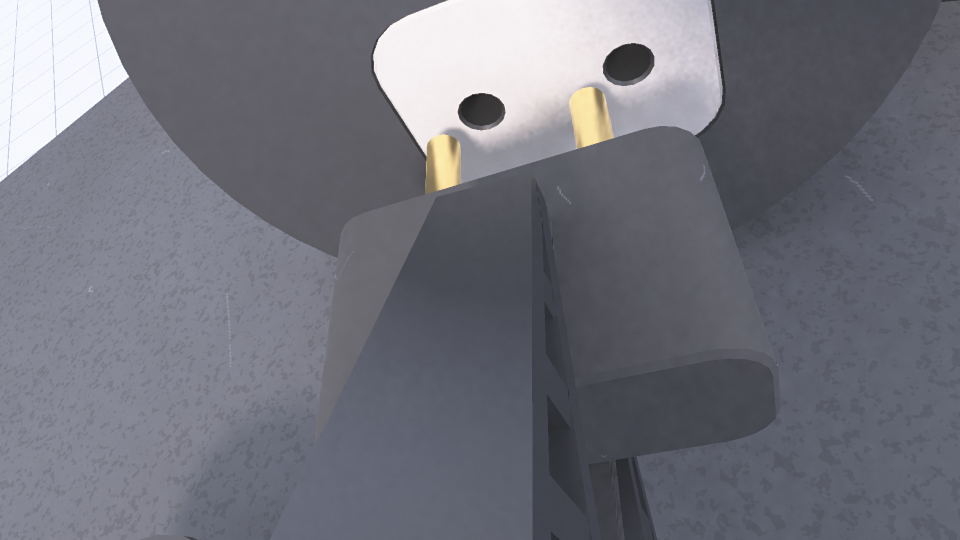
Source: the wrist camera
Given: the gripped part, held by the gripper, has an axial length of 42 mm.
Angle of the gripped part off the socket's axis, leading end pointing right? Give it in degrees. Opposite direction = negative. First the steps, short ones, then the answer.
Leading end at (512, 122)
10 mm back along its center line: (518, 179)
If it were straight, that would be at (515, 180)
The difference has a component of 2.4 px right
At about 8.59 px/mm, that's 2.4 / 8.59 = 0.3 mm
Its back end leans asin(0.3 / 10) = 2° that way, so its leading end points left
Answer: -2

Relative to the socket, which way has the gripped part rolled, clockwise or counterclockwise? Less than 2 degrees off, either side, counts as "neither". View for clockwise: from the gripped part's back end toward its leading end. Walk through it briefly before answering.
Across its leading end, its midline runs from (429, 149) to (603, 93)
Matched to the socket, that would run from (429, 150) to (603, 92)
So it's rolled about 1° clockwise
Answer: neither

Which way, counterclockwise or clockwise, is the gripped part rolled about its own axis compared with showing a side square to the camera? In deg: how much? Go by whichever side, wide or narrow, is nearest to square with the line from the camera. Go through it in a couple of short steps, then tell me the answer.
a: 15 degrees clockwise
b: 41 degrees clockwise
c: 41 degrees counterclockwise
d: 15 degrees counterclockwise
Across its leading end, its midline runs from (429, 149) to (603, 93)
Square to the camera, that would run from (422, 132) to (605, 112)
So it's rolled about 15° counterclockwise
Answer: d

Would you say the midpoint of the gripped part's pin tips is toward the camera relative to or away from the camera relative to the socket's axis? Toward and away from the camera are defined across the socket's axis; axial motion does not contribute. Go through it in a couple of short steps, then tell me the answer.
Leading end at (512, 122), socket at (552, 89)
Gap along the axis ≈ 2.6 mm
Pushed straight in, it lands at (512, 109)
Its miss has a component of 15.4 px away from the camera
Scale that way ≈ 6.27 px/mm
Offset = 15.4 / 6.27 = 2.5 mm
Answer: away

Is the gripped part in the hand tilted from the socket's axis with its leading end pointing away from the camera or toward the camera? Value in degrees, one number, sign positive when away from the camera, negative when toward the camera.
1
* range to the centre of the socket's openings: 8.6 cm
